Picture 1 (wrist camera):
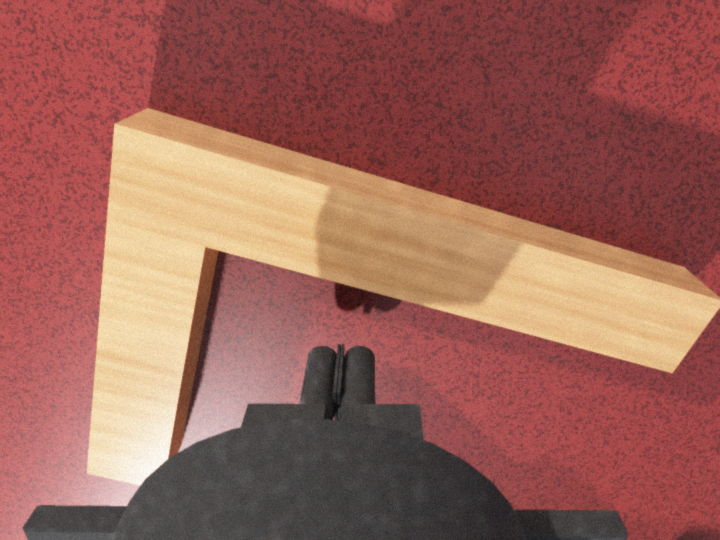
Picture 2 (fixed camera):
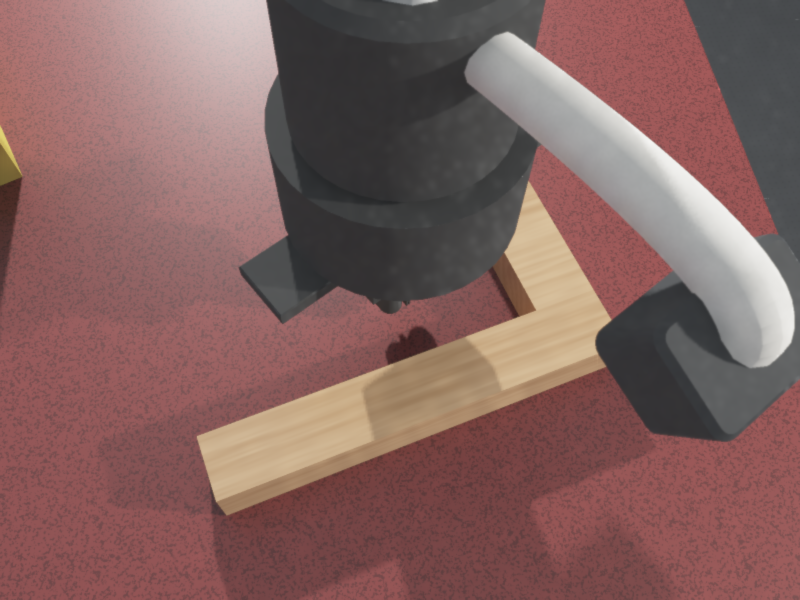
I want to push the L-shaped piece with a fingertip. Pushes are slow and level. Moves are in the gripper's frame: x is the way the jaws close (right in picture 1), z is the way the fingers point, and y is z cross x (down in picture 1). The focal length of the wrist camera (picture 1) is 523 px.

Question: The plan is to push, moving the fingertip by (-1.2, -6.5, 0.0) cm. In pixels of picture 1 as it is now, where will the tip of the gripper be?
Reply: (289, 156)

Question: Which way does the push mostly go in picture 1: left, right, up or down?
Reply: up

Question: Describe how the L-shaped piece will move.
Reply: It slides, and turns counterclockwise by about 15° (seen from above).

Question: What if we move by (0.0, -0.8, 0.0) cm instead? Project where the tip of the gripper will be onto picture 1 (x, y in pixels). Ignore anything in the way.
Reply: (340, 339)
